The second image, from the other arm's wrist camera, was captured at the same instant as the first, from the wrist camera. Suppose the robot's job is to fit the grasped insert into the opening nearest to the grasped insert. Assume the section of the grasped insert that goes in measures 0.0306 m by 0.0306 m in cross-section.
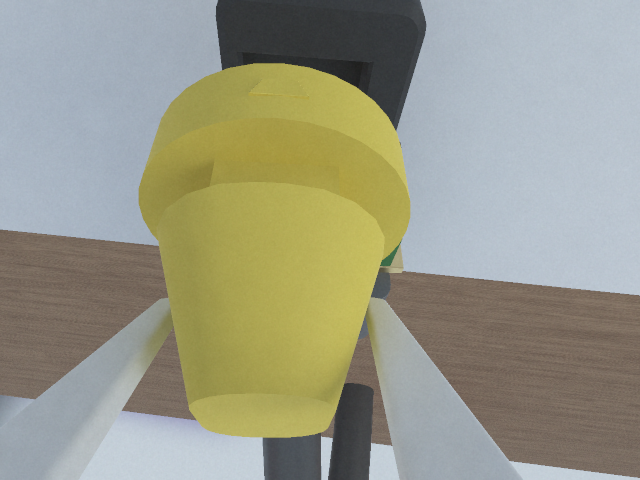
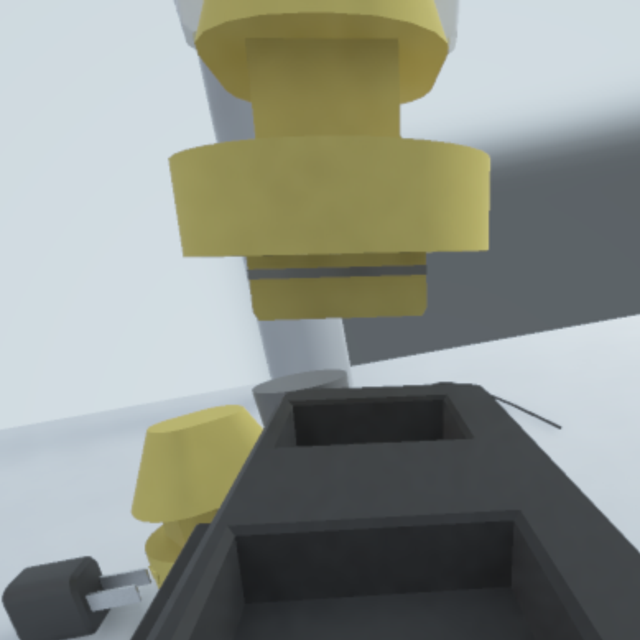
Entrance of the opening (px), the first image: (300, 113)
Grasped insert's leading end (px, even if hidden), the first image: (283, 143)
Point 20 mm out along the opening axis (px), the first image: (299, 161)
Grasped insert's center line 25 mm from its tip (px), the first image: (278, 221)
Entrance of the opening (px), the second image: (369, 417)
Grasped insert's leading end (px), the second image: (342, 311)
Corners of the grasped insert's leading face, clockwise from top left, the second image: (258, 320), (278, 307), (408, 303), (422, 315)
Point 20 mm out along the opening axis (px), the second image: (364, 315)
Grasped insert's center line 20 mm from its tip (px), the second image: (335, 200)
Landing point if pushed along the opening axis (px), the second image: (349, 410)
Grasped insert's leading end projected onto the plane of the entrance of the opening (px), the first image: (286, 94)
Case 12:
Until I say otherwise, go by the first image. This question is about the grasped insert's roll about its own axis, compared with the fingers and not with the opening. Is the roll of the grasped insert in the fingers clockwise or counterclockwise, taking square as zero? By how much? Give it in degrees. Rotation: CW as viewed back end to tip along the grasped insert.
4 deg clockwise
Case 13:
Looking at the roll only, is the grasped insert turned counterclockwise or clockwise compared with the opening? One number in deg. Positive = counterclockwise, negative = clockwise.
0
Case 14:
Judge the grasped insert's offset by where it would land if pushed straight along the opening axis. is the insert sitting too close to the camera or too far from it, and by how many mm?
too close to the camera, 6.4 mm
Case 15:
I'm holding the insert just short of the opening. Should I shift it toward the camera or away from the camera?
I should shift it away from the camera.
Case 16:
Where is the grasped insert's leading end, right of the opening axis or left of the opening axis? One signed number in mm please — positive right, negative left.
-4.3
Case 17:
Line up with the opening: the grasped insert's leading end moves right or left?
Right
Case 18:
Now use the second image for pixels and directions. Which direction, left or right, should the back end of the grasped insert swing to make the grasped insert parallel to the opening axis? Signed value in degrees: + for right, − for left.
0
